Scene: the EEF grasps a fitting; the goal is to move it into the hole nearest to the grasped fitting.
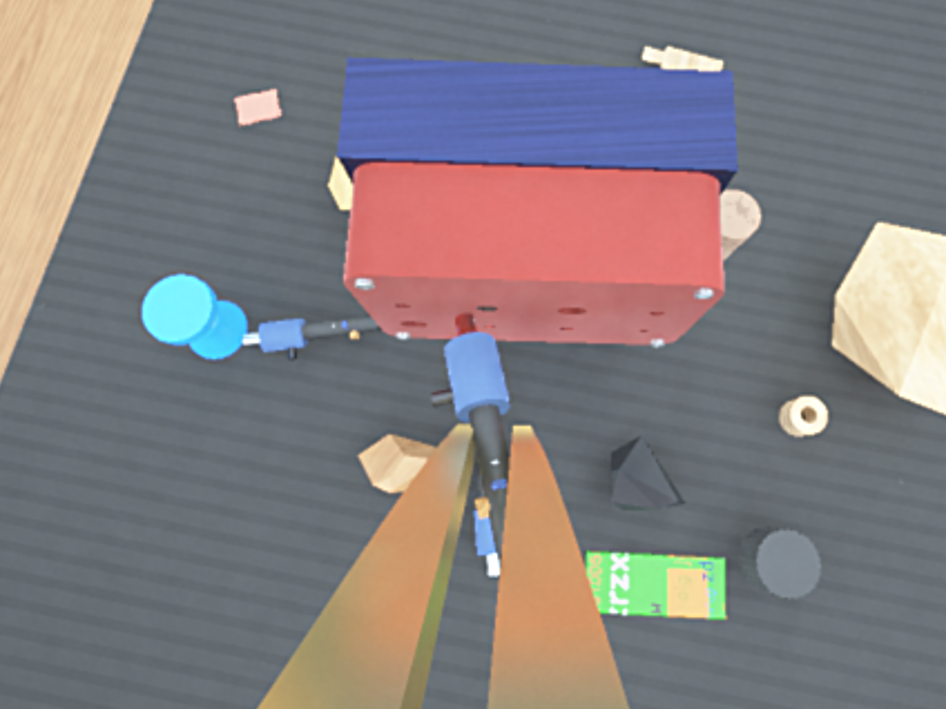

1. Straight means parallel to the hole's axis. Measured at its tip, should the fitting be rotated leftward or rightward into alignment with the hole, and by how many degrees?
Rightward, 13°

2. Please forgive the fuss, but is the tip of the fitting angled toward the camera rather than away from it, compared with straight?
No

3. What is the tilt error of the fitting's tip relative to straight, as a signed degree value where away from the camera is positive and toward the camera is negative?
+18°

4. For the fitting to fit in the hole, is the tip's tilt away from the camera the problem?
Yes

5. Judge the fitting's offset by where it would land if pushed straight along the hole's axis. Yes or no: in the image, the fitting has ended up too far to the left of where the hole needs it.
Yes

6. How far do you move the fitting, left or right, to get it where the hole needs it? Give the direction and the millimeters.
5.9 mm right
